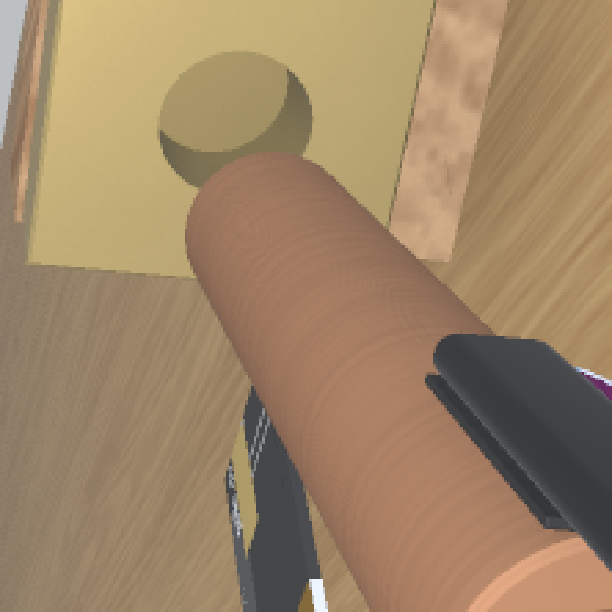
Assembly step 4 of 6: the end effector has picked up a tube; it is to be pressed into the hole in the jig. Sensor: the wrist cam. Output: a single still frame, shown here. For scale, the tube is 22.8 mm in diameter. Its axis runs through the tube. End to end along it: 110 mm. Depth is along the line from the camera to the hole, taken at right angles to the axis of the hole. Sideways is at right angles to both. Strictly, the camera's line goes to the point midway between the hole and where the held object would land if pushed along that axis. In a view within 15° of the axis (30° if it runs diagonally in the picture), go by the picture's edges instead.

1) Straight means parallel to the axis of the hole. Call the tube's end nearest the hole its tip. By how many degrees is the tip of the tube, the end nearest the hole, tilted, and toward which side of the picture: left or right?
4° to the left
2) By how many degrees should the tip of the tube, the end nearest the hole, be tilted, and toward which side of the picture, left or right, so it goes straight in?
4° to the right
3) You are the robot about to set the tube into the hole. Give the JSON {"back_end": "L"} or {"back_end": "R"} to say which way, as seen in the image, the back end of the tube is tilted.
{"back_end": "R"}
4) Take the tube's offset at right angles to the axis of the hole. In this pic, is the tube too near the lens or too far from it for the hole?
Too far
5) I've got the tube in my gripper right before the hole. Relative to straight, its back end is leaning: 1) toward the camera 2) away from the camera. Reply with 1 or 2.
1
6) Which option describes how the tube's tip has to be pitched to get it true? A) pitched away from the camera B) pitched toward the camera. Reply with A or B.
B
